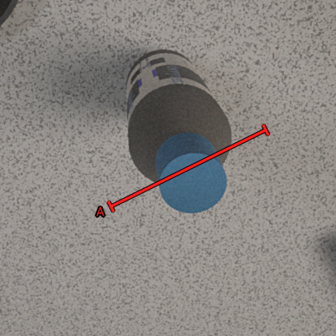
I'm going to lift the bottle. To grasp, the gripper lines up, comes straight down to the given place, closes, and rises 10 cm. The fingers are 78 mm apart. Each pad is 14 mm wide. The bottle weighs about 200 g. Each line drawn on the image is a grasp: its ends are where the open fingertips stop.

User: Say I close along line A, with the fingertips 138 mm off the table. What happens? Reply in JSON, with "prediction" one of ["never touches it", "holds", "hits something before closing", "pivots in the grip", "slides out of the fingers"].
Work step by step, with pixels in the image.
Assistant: Open fingertips: (111, 206) and (265, 130)
Way in: clear.
The fingers overlap it by 19 mm from their tips.
Width at the pads: 27 mm
Once gripped, the pads press on it head-on.
Weight: about 200 g
Center of mass: (171, 114), 2 mm horizontally from the middle of where it's gripped
The pads can hold that.
Answer: {"prediction": "holds"}
